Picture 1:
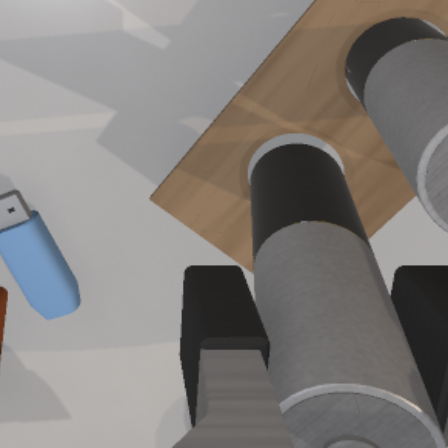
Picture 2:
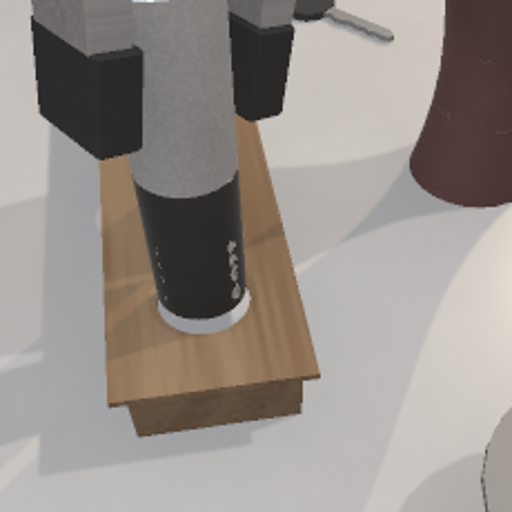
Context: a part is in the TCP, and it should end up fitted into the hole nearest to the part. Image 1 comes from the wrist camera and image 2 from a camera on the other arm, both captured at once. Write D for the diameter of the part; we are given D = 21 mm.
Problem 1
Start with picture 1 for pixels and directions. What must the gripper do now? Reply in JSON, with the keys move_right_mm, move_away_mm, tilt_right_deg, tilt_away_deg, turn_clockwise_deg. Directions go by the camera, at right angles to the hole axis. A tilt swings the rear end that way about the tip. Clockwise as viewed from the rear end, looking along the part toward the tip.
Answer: {"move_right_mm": 0.2, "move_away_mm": -0.1, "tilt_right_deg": 0, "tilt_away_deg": 0, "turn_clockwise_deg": 0}
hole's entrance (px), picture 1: (295, 177)
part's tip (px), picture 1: (296, 184)
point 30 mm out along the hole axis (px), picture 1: (310, 249)
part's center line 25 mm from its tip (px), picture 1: (308, 244)
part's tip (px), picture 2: (201, 287)
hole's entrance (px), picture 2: (203, 296)
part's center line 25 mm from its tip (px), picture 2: (189, 201)
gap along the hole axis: 0.003 m
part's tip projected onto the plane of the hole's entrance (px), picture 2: (203, 296)
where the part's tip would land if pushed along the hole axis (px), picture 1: (295, 178)
